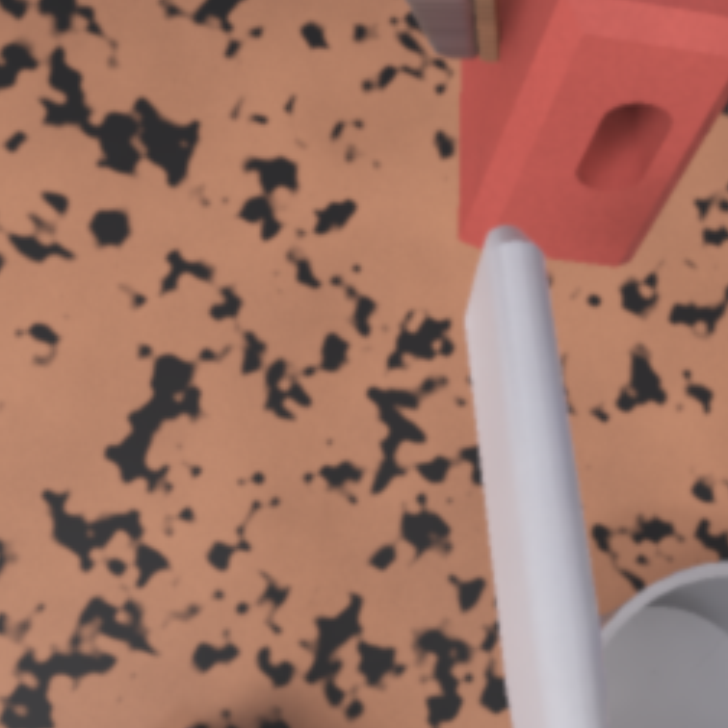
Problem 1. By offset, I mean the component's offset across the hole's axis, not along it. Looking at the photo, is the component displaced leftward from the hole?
Yes

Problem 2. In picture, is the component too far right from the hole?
No

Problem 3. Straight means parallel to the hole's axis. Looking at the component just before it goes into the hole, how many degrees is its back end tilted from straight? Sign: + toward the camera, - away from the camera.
+7.1°

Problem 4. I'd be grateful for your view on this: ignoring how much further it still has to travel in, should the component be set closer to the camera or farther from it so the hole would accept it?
farther

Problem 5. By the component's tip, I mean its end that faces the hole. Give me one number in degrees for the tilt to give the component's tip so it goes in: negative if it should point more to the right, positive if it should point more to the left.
-6.2°

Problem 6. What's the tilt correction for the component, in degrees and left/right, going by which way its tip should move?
6.2° right

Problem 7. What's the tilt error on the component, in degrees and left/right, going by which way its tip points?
6.2° left
